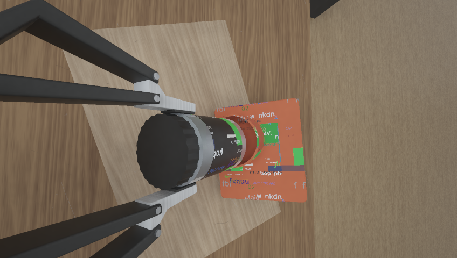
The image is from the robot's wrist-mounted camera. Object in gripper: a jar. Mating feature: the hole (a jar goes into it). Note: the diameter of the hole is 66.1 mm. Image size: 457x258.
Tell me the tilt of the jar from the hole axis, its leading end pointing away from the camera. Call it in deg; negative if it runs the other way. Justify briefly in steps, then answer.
Leading end at x=223, y=143
50 mm back along its center line: x=196, y=147
If it were straight, that would be at x=203, y=148
The difference has a component of 7.3 px further from the camera
At about 0.93 px/mm, that's 7.3 / 0.93 = 7.8 mm
Its back end leans asin(7.8 / 50) = 9° that way, so its leading end points nearer to the camera
=> -9
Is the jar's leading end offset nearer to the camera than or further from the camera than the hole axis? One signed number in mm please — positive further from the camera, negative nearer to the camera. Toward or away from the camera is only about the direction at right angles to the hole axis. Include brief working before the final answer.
Leading end at x=223, y=143, hole at x=232, y=141
Gap along the axis ≈ 26.1 mm
Pushed straight in, it lands at x=231, y=142
Its miss has a component of 1.4 px further from the camera
Scale that way ≈ 0.71 px/mm
Offset = 1.4 / 0.71 = 2.0 mm
=> 2.0
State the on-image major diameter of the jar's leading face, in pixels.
47
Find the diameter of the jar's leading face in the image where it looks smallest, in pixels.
40
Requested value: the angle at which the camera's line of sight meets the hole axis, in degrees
20
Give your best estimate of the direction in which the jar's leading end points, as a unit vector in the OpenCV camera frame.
[0.50, 0.01, 0.87]
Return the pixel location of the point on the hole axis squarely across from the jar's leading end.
x=224, y=142
